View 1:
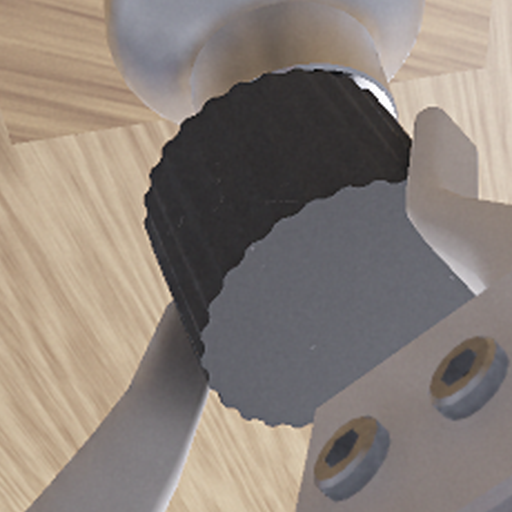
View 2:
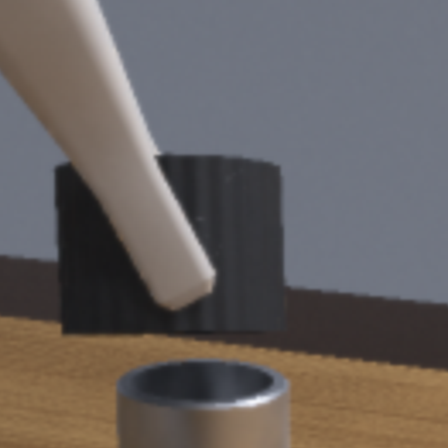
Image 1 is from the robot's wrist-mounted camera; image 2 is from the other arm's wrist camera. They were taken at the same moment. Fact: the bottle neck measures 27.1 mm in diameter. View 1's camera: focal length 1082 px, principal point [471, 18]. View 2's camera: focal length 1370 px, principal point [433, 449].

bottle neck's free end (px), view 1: [303, 141]
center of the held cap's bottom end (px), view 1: [277, 184]
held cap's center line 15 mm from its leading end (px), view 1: [320, 255]
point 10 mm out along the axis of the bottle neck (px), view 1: [316, 196]
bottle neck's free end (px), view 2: [203, 380]
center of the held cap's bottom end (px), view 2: [175, 333]
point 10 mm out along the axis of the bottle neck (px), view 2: [202, 318]
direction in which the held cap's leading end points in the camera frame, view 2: [0.03, 1.00, 0.08]
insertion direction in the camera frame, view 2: [-0.04, 0.95, 0.32]
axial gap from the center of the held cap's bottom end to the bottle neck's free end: 8.3 mm
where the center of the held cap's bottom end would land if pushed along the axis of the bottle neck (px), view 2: [176, 385]
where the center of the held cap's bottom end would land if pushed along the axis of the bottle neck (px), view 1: [267, 139]
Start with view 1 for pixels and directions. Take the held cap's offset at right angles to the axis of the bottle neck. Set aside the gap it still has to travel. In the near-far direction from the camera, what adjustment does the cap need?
Move it farther from the camera.
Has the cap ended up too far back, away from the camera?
No
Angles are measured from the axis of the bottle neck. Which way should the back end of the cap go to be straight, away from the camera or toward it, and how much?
Away from the camera, 9 degrees.
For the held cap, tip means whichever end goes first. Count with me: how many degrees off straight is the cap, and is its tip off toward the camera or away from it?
9 degrees, away from the camera.
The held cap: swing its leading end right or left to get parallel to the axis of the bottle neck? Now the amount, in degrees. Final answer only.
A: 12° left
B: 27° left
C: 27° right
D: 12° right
D
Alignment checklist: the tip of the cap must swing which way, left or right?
right
